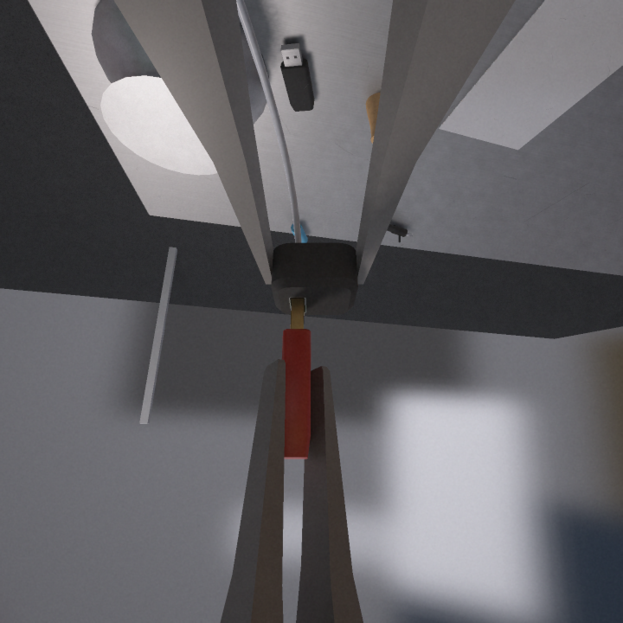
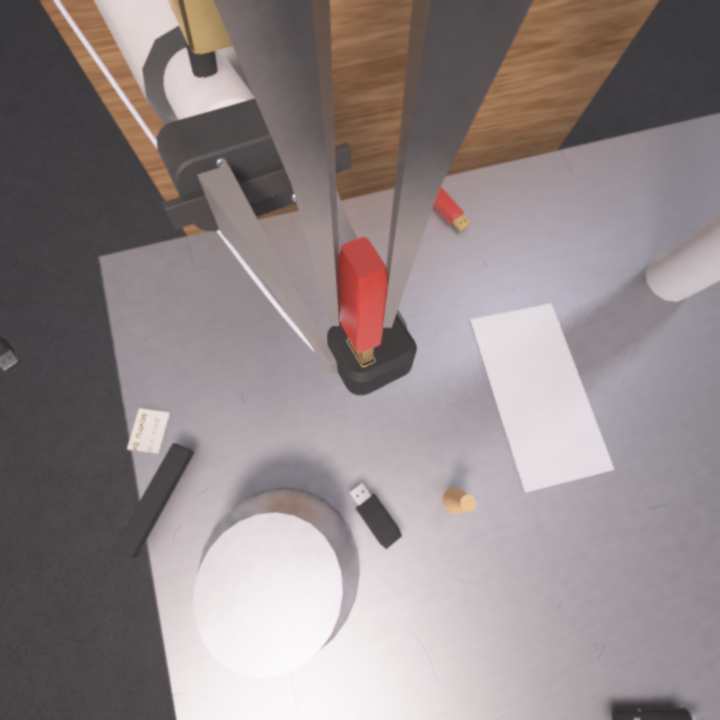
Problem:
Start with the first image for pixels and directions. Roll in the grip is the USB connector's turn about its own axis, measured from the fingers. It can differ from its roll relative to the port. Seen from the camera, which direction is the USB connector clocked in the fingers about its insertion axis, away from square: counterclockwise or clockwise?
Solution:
counterclockwise
